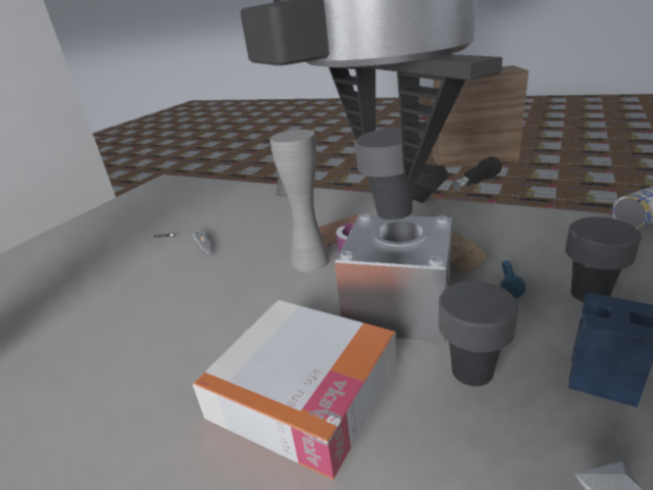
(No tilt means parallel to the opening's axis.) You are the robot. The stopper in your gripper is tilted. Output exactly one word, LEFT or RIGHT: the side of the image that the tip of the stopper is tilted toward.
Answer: RIGHT
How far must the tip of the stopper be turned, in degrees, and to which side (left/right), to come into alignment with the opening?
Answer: 3.8 degrees, left
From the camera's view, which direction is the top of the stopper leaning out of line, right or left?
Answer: Left
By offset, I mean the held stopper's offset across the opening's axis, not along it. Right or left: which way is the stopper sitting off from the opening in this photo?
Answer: left
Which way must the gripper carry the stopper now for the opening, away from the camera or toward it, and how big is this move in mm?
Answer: Toward the camera, 2.1 mm.
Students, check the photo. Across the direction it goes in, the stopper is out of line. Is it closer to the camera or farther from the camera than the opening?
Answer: Farther
